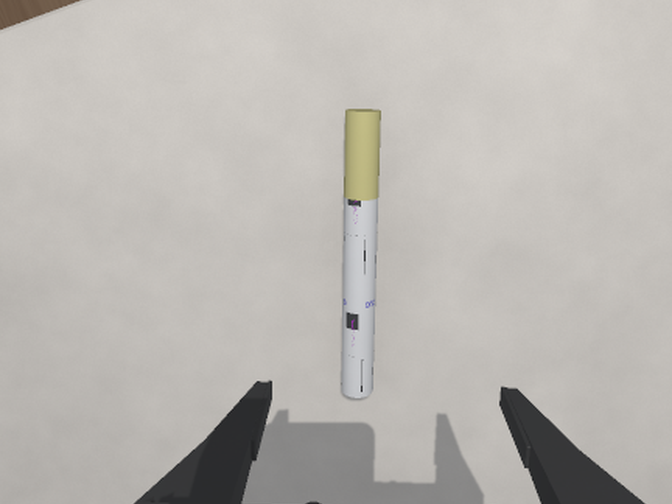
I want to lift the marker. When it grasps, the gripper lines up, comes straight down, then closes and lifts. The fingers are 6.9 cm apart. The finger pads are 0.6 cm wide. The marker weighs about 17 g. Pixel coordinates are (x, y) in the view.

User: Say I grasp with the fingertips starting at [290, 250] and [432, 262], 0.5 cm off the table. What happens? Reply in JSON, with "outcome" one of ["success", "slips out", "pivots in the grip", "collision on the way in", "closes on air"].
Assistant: {"outcome": "success"}
